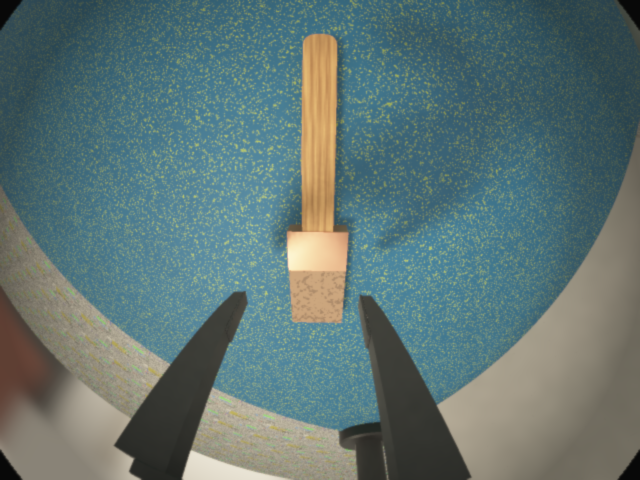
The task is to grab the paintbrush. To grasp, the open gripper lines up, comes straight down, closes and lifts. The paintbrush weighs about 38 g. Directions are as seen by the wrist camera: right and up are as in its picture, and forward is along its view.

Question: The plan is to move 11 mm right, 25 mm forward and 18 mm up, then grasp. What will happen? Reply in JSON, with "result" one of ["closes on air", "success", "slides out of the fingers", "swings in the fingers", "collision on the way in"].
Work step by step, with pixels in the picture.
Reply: Open fingertips: [274, 261] and [369, 263]
Their height above the table: 10 mm
Way in: clear.
The fingers overlap it by 3 mm from their tips.
Width at the pads: 35 mm
Once gripped, the pads press on it head-on.
Weight: about 38 g
Center of mass: [318, 216], 29 mm horizontally from the middle of where it's gripped
The pads can hold that.
Answer: {"result": "success"}

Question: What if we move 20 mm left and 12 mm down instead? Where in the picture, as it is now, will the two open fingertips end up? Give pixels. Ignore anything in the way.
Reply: [216, 314] and [321, 321]

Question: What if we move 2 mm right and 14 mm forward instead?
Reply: [256, 291] and [357, 294]

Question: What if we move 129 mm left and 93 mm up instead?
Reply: [104, 161] and [157, 149]

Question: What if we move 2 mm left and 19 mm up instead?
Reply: [241, 262] and [354, 265]
